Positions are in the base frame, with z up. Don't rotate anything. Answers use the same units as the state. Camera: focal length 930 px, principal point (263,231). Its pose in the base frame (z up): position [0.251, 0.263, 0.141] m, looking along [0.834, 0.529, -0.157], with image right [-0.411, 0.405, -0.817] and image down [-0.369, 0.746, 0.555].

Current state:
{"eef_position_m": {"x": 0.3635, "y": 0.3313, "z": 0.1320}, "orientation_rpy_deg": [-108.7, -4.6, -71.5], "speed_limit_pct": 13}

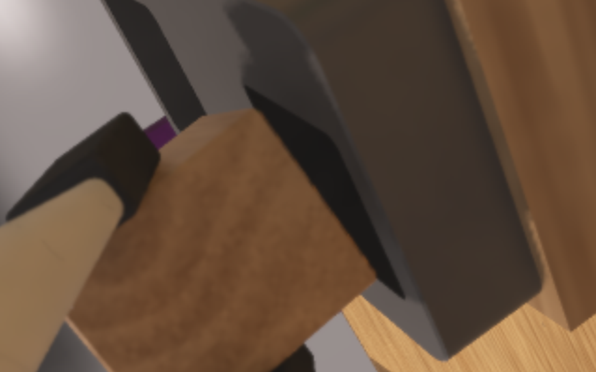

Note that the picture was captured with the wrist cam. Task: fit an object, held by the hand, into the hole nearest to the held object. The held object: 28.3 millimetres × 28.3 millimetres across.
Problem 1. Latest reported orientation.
[-108.7, -4.6, -71.5]

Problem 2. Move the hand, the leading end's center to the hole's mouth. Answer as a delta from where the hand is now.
{"x": 0.0015, "y": 0.0042, "z": -0.0054}
